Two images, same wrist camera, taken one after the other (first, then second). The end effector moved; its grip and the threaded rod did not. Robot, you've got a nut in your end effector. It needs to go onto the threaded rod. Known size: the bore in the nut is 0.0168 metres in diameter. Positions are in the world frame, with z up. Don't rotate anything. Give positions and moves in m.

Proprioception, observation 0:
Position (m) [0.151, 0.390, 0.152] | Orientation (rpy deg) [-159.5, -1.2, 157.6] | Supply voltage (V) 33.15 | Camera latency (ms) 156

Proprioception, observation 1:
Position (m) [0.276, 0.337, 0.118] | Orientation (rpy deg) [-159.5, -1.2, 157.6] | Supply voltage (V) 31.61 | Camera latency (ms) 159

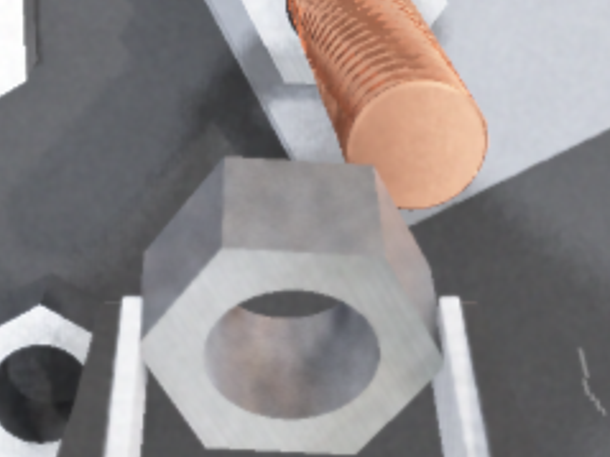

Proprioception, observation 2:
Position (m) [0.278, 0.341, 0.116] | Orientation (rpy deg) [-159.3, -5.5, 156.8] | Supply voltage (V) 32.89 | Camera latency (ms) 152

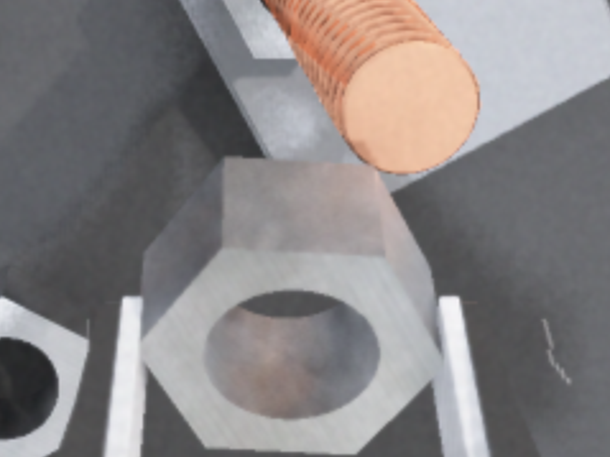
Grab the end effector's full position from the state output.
[0.278, 0.341, 0.116]
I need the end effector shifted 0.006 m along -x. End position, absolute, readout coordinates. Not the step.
[0.272, 0.341, 0.116]
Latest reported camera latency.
152 ms
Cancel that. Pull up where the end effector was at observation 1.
[0.276, 0.337, 0.118]
